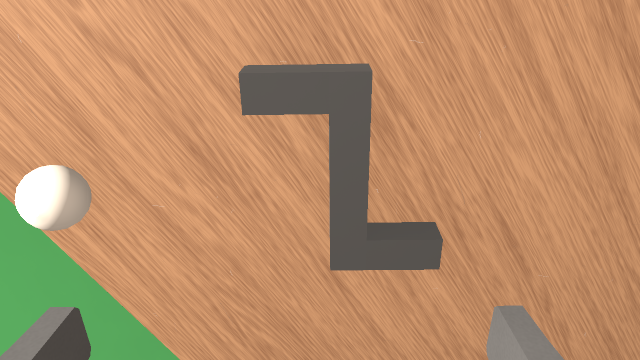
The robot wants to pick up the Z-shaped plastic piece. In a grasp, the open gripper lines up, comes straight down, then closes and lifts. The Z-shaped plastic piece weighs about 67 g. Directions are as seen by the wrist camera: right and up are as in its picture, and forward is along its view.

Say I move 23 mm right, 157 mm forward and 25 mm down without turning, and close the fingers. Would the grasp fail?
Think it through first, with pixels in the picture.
Open fingertips: [259, 282] and [428, 281]
Their height above the table: 8 mm
Way in: clear.
Between the pads: nothing. They close 9 mm to the side of it.
Answer: Yes.
